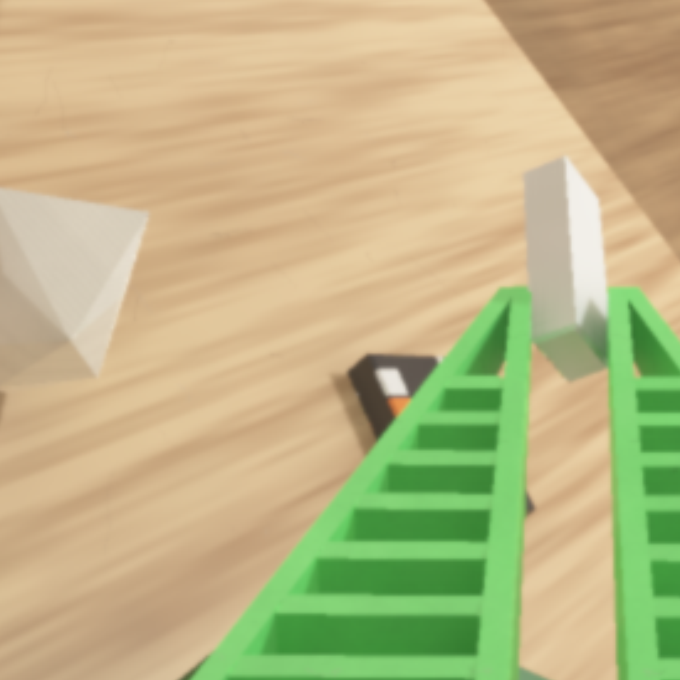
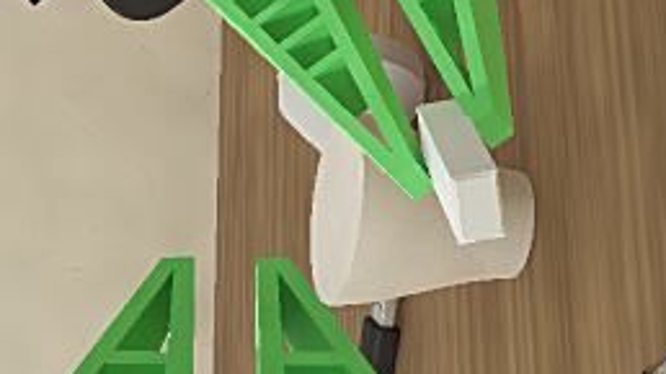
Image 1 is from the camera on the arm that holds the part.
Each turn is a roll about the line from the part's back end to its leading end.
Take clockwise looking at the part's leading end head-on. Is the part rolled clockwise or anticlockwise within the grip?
Clockwise
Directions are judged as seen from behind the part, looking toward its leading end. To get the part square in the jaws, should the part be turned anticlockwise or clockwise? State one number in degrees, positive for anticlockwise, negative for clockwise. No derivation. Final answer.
-28
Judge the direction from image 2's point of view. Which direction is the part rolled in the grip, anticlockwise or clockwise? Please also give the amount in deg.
Clockwise, 28 degrees
